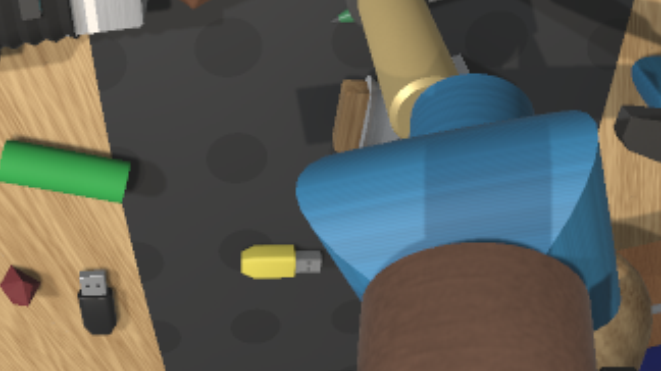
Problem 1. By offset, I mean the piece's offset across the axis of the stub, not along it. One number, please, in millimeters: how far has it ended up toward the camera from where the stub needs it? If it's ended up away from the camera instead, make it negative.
+2.8 mm
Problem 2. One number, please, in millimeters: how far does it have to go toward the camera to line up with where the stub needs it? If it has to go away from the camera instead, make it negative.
-2.8 mm
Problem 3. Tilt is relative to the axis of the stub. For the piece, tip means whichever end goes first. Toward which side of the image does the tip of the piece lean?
Right
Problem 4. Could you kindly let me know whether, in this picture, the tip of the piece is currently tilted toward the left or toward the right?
The tip is tilted toward the right.
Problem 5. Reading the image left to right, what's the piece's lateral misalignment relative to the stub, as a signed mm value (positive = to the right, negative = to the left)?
+6.0 mm
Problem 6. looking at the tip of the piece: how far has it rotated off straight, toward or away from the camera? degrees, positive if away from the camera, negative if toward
-6°
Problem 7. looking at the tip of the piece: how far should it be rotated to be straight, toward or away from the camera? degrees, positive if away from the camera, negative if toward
+6°
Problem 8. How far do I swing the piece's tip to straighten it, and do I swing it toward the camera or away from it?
6°, away from the camera
